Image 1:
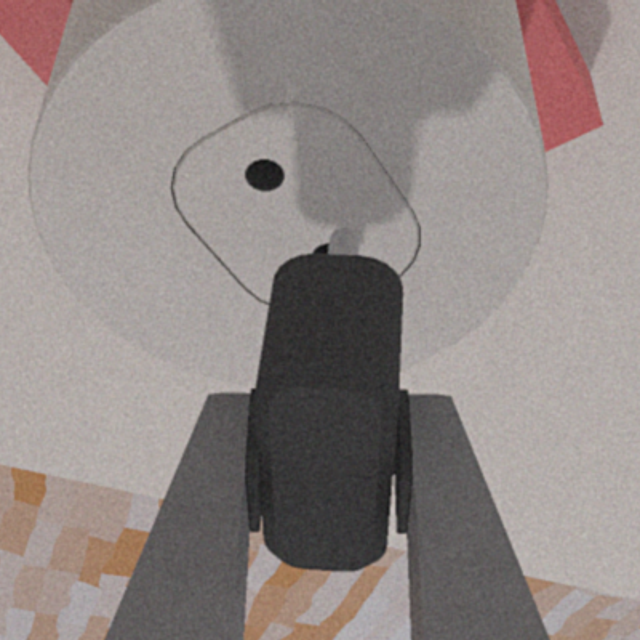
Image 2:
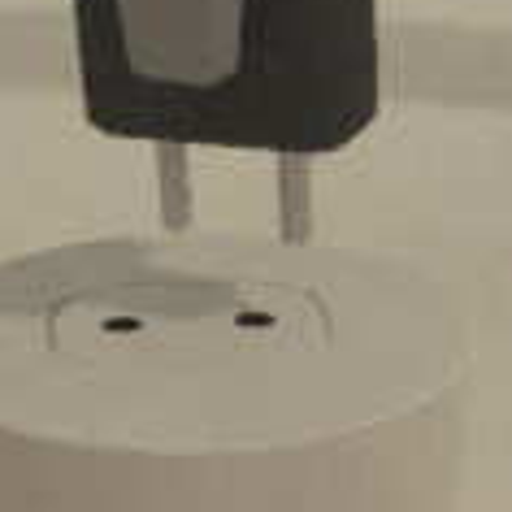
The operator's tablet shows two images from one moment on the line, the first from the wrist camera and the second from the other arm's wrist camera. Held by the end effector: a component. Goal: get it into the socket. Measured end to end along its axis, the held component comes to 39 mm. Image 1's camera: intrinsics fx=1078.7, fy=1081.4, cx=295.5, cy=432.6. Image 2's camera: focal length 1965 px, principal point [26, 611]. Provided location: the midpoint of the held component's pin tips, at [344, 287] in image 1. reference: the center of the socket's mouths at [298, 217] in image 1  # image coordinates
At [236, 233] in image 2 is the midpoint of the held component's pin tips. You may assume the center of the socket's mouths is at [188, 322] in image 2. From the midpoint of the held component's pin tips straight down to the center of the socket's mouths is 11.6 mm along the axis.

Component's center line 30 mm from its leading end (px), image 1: [329, 434]
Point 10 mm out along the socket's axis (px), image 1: [296, 260]
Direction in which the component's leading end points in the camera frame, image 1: [0.09, -0.74, 0.66]
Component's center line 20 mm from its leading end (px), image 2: [227, 96]
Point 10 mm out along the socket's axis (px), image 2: [188, 256]
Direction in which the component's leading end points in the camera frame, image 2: [0.12, 0.84, 0.53]
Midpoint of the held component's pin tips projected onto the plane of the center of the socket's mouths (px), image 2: [235, 310]
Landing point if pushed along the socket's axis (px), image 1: [343, 237]

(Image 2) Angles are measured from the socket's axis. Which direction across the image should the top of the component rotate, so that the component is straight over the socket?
Right

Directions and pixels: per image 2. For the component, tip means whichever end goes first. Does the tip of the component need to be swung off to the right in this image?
No.

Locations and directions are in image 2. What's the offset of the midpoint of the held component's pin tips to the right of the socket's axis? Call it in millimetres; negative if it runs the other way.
7

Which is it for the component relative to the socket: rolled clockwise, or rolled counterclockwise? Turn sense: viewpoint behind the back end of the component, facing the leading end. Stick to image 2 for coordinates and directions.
Clockwise

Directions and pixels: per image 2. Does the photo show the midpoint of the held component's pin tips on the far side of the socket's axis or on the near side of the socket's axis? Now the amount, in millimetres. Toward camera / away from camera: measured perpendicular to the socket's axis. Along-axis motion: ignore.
Far side, 5 mm

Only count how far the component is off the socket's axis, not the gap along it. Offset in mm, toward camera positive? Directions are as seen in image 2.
-5 mm

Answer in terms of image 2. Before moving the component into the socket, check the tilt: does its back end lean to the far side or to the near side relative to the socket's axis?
Near side
